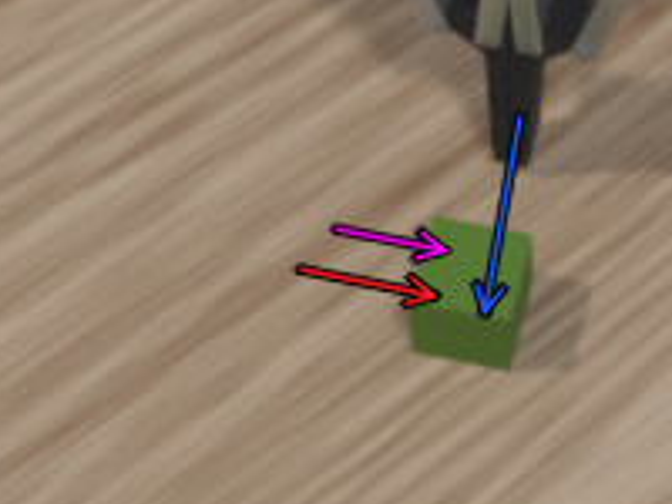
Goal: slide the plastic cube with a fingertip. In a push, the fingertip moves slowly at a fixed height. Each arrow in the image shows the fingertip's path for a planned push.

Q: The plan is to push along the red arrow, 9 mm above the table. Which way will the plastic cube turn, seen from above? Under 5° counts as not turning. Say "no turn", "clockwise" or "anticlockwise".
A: no turn
